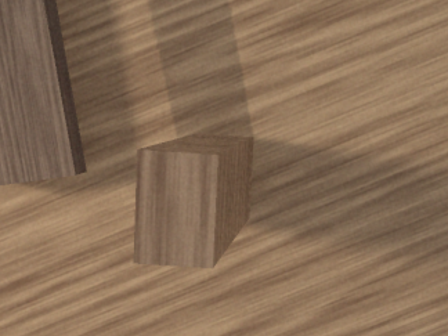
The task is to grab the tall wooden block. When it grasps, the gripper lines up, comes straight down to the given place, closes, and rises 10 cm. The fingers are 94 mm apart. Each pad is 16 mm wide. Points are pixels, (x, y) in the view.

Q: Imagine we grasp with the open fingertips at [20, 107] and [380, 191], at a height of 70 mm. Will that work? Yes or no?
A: Yes
